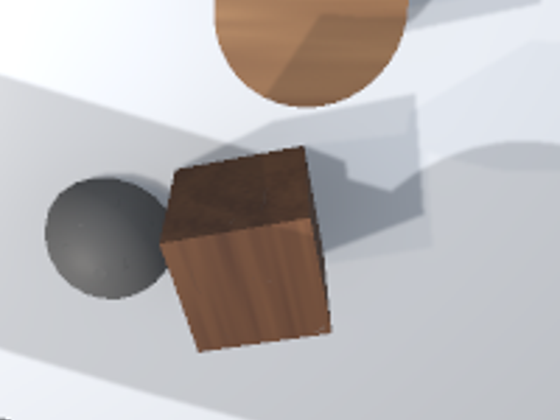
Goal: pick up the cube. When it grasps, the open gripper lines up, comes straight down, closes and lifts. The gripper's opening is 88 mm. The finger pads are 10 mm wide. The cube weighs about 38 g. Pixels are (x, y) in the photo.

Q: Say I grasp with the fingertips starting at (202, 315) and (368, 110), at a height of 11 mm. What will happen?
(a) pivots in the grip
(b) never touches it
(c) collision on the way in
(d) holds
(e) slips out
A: d
